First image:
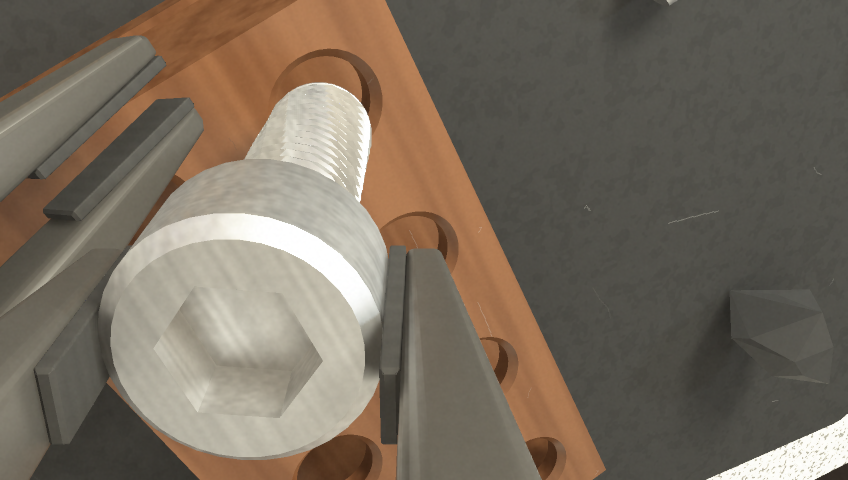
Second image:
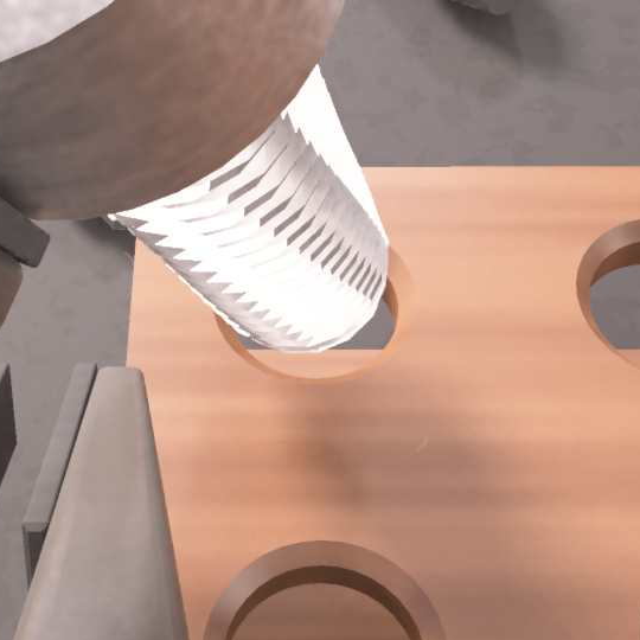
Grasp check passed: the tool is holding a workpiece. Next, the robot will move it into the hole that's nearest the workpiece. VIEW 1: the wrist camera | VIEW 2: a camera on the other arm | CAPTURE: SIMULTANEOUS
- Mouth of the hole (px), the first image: (326, 108)
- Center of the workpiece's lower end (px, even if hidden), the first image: (321, 130)
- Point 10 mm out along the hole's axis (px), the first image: (342, 123)
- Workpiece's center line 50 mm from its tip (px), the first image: (282, 235)
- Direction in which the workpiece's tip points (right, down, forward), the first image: [0.00, -0.41, 0.91]
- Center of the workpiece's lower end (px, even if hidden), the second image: (302, 268)
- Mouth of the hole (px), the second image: (314, 297)
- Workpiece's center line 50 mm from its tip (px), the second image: (156, 62)
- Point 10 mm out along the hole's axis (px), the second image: (317, 245)
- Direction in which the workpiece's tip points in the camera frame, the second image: [0.24, 0.21, 0.95]
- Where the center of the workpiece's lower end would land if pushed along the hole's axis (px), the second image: (299, 327)
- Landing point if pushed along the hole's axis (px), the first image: (304, 112)
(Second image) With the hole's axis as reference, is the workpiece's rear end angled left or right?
Left
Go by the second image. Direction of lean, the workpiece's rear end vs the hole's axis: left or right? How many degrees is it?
Left, 12 degrees
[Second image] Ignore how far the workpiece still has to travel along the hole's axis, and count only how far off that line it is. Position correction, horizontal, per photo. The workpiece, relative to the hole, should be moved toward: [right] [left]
Right
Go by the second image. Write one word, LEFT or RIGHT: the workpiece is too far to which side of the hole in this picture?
LEFT
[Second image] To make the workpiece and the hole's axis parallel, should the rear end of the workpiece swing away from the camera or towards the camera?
Away
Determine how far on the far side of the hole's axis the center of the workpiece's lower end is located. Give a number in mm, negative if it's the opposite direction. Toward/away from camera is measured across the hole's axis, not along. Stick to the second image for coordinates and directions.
-4.6
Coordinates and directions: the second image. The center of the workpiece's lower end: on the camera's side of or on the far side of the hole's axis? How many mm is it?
Camera's side, 4.6 mm
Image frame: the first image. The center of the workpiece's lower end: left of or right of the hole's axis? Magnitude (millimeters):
Left, 4.8 mm
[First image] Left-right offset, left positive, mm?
4.8 mm
